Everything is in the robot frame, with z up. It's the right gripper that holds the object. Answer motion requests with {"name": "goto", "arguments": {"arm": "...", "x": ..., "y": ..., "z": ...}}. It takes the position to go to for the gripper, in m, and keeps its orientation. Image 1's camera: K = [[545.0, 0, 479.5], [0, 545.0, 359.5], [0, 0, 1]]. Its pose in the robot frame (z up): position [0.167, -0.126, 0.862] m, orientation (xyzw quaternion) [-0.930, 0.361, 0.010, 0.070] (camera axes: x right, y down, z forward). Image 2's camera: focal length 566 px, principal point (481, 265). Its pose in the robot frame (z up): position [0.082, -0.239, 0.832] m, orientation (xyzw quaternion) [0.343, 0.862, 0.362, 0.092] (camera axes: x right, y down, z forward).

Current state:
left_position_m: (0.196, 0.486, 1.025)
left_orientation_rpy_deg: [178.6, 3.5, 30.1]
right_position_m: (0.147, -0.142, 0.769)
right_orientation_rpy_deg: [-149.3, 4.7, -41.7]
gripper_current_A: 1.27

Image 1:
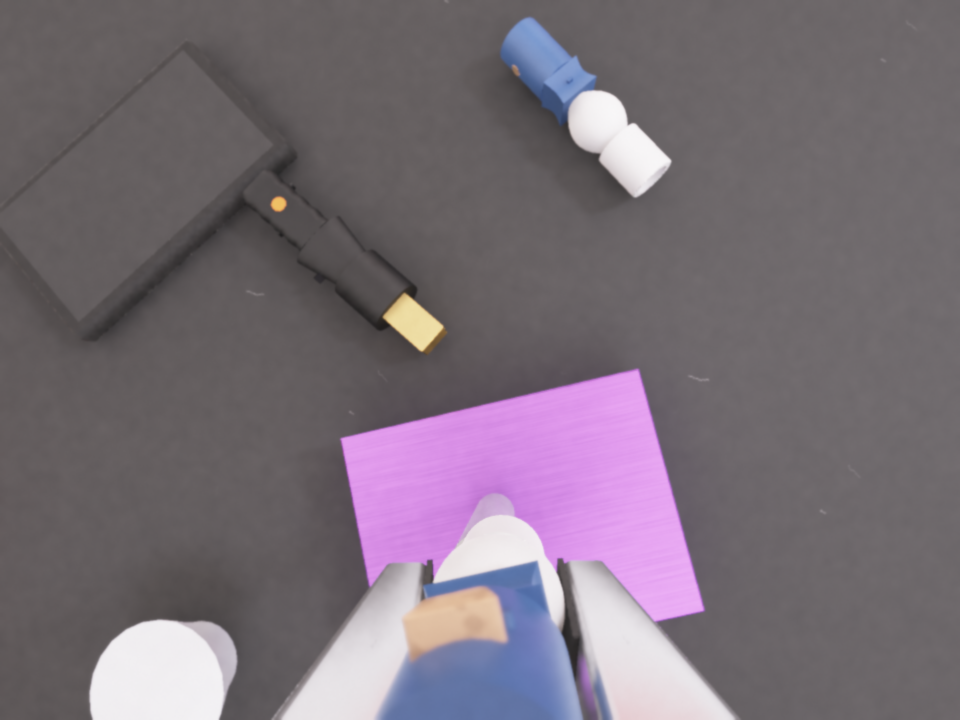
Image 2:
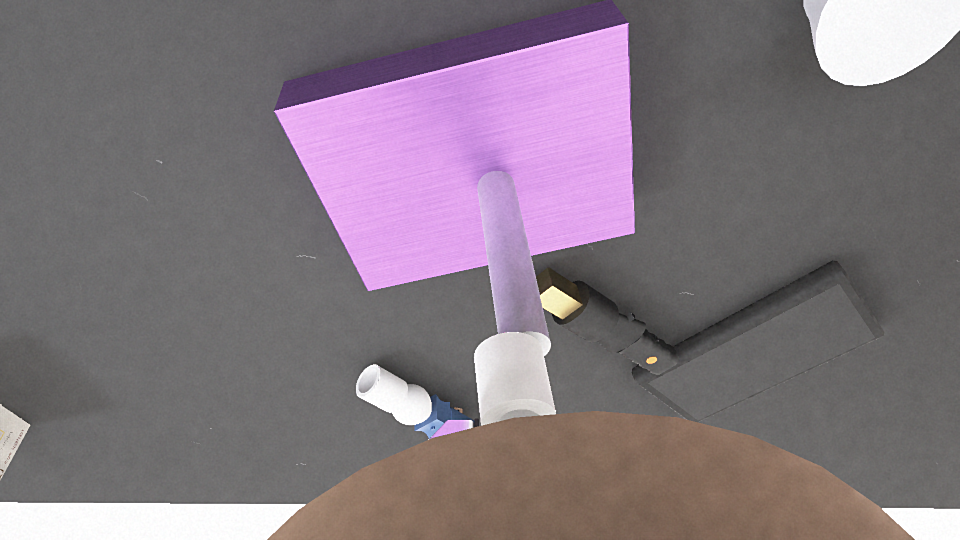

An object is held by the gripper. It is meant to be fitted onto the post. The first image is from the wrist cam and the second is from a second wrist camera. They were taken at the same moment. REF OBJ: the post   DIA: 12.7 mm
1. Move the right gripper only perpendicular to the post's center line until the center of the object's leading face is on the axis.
{"name": "goto", "arguments": {"arm": "right", "x": 0.143, "y": -0.140, "z": 0.769}}
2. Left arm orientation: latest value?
[178.6, 3.5, 30.1]
